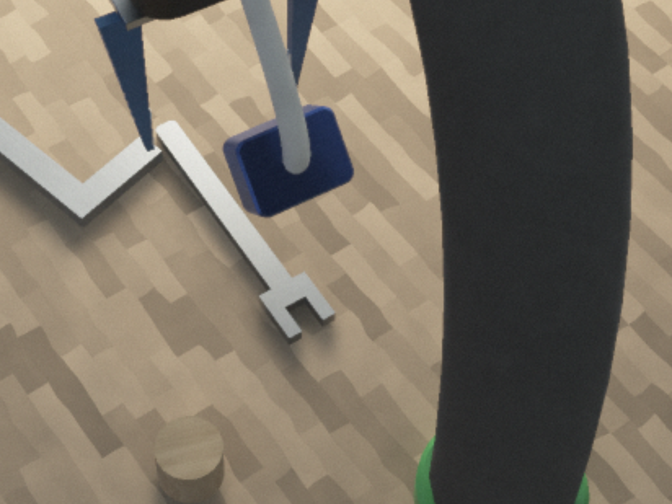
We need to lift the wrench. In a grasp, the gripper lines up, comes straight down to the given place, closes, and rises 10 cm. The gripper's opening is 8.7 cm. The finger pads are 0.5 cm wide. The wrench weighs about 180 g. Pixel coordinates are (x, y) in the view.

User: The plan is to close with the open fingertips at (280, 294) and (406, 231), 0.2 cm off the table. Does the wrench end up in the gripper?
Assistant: No.
